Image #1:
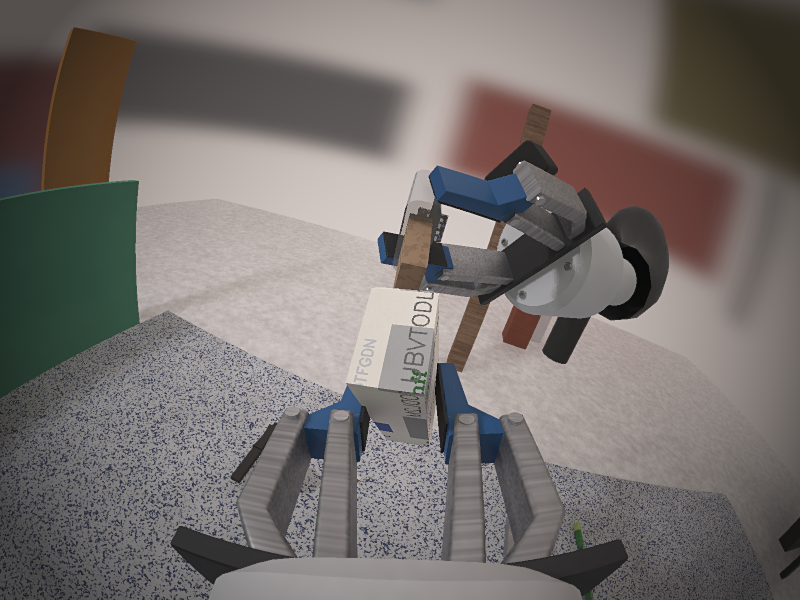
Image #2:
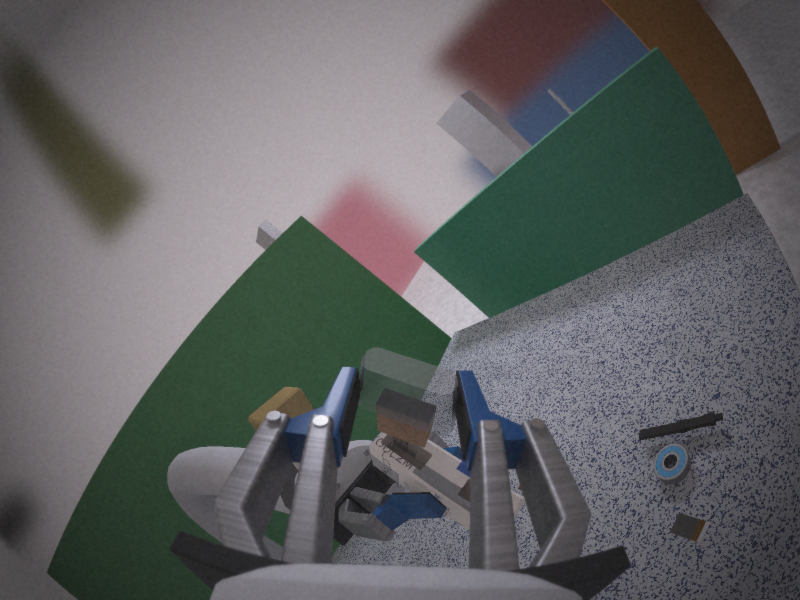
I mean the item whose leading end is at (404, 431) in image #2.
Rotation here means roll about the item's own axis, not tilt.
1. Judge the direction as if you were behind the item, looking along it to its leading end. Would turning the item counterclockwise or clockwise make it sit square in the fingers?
counterclockwise
